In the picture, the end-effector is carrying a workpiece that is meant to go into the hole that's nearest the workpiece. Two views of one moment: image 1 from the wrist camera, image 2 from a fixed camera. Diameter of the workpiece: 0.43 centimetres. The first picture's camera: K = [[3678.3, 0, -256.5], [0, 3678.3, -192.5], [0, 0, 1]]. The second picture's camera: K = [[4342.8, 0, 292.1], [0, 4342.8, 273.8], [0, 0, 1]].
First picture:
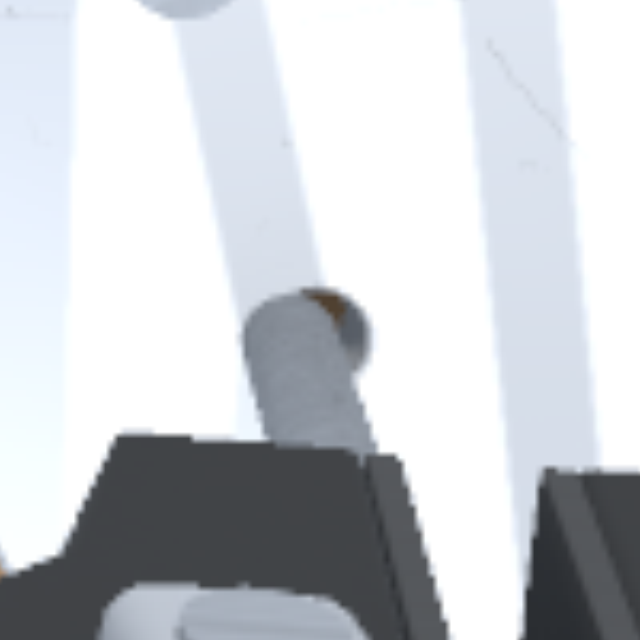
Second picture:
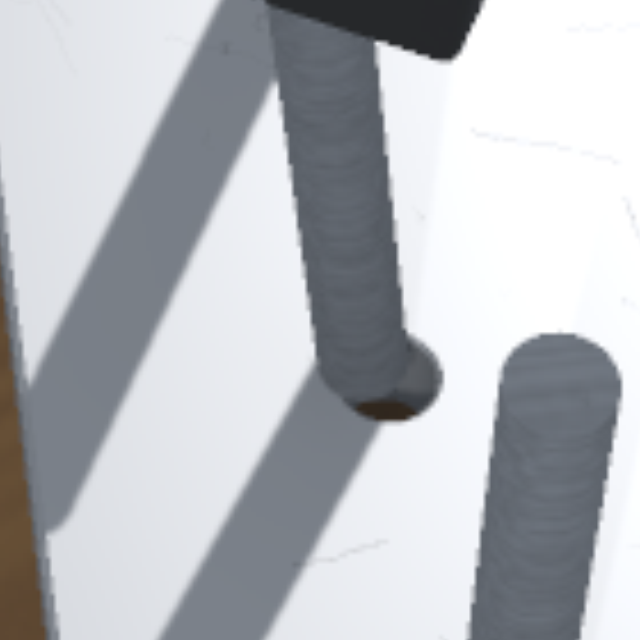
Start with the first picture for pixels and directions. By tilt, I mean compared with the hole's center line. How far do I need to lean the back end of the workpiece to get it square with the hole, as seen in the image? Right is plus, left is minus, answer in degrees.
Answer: 4.6°
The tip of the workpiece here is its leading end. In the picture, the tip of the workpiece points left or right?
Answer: right
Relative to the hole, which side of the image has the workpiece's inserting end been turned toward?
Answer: Right
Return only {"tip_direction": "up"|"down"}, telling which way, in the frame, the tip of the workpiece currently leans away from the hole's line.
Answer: {"tip_direction": "up"}
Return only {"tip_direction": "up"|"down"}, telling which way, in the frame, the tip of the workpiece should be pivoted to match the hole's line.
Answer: {"tip_direction": "down"}
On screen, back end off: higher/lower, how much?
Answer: Lower, 3.7°
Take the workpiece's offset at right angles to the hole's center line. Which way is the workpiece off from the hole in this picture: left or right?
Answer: left
